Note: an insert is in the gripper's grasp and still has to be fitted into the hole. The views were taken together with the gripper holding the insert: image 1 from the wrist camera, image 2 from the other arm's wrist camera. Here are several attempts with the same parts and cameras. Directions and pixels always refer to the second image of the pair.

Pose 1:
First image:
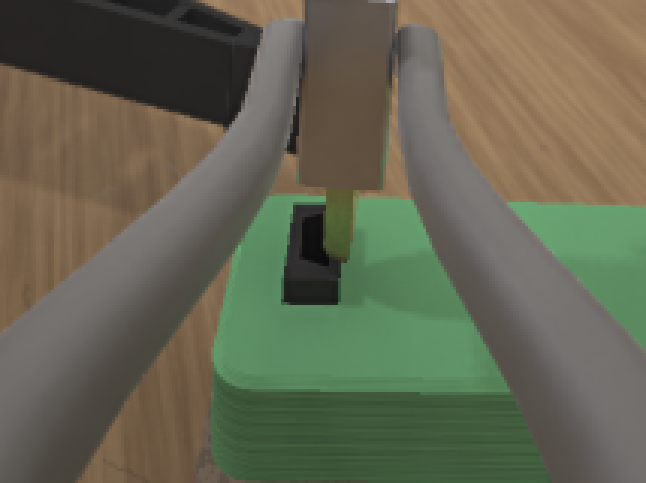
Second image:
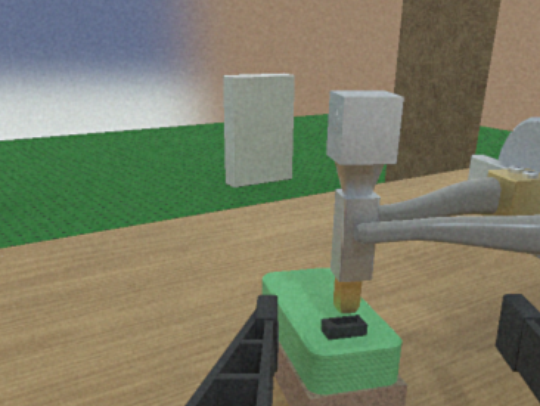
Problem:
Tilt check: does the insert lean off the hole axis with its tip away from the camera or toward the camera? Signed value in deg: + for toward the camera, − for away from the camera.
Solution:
0

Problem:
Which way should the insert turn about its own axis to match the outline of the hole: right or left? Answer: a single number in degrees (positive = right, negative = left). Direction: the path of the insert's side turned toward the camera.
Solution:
5

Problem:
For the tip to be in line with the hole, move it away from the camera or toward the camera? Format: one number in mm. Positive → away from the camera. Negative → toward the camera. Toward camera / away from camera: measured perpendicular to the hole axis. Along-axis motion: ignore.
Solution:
-3.9

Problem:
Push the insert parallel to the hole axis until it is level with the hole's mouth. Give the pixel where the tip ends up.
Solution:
(347, 315)

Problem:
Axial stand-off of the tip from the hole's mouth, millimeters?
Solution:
1.4 mm

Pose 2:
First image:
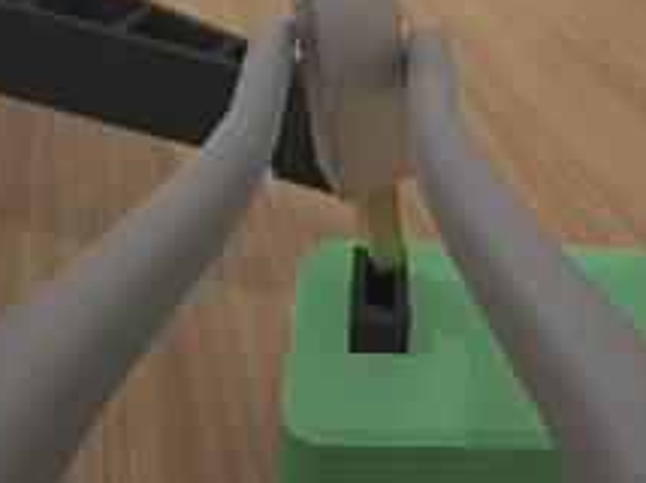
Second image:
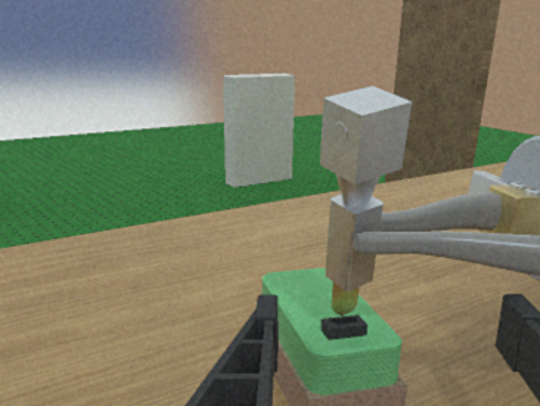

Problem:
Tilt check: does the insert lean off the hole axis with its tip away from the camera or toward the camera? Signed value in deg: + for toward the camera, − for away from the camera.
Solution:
-12

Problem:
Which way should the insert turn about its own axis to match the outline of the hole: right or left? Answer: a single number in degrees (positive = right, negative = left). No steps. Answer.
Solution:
-20

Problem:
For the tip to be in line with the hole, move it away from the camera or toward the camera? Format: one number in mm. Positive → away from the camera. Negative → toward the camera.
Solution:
0.0

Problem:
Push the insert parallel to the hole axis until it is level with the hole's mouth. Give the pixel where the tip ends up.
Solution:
(344, 320)

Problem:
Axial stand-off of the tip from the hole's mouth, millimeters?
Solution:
3.3 mm

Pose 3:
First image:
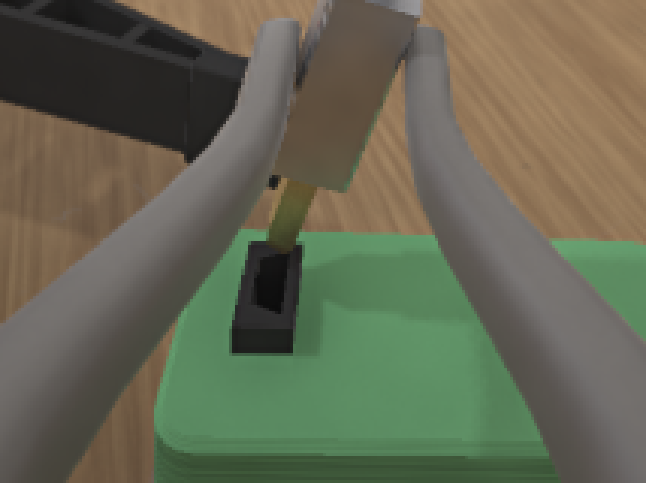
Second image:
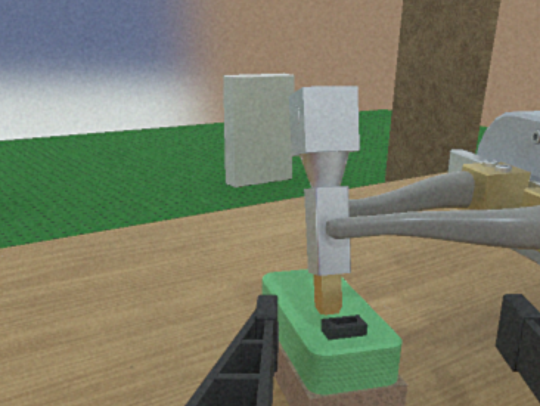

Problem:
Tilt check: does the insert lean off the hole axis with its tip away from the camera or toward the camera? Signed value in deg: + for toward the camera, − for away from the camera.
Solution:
15

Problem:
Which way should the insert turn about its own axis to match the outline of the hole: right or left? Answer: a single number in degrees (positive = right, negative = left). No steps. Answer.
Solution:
0

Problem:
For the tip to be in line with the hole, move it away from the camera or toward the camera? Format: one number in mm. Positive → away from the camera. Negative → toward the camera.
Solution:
1.6

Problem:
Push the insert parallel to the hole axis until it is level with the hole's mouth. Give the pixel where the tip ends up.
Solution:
(330, 322)

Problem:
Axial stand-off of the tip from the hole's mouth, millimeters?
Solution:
2.9 mm

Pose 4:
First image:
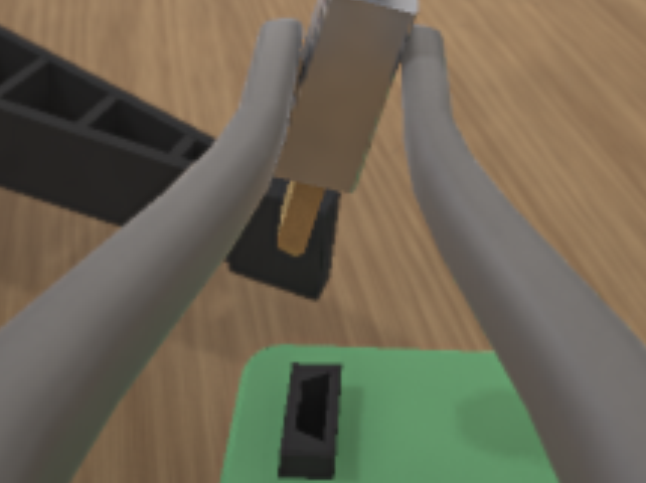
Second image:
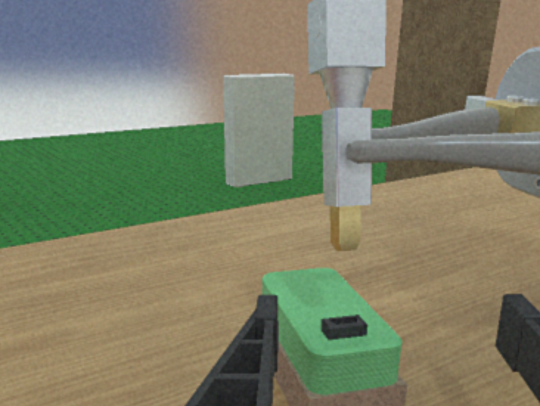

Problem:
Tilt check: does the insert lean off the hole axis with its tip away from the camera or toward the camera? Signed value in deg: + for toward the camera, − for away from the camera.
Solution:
12

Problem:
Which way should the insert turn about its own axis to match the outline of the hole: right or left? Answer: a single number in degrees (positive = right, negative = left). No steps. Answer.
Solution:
-1

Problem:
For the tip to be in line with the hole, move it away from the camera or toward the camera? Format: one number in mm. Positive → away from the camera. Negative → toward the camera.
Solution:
5.1

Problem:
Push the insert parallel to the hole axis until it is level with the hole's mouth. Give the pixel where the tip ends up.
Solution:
(341, 327)

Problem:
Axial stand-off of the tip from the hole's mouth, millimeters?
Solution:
25.4 mm

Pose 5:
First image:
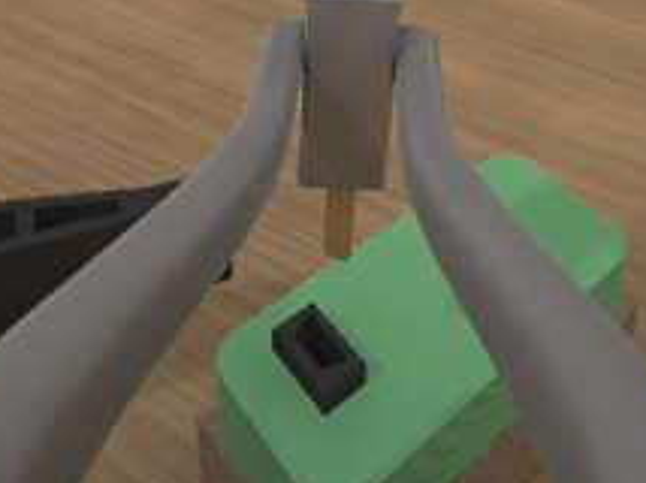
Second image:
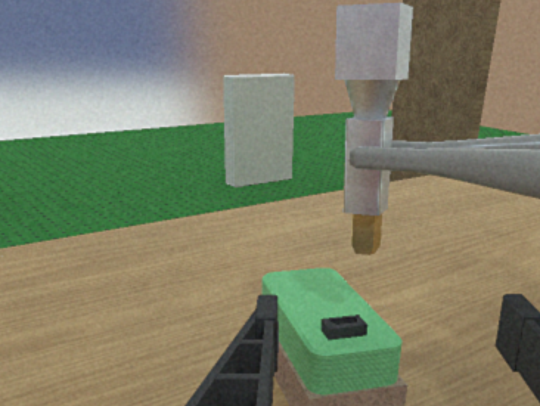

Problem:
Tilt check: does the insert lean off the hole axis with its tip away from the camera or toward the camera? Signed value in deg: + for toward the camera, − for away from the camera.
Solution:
3

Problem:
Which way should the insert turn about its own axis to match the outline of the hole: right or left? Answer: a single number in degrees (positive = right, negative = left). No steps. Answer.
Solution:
40

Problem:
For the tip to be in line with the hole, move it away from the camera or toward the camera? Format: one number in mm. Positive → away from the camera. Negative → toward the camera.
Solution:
-1.7

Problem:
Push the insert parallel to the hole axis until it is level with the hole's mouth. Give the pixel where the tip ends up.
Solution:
(357, 319)

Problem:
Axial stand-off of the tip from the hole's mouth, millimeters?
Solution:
22.3 mm

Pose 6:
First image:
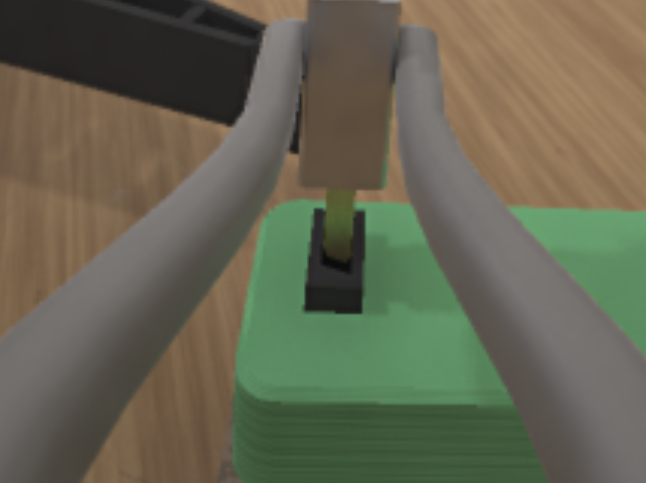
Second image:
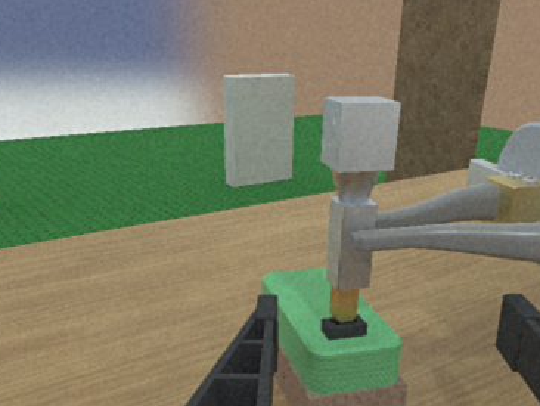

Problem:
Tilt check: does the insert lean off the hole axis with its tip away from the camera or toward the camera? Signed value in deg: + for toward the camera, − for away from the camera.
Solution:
0

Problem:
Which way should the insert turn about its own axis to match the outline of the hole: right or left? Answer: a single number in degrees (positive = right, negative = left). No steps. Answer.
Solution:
0

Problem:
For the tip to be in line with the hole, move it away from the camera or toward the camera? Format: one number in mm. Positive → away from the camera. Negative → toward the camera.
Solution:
0.0

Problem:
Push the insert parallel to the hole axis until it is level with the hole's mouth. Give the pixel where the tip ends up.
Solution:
(344, 320)

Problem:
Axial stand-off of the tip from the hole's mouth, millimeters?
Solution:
0.1 mm
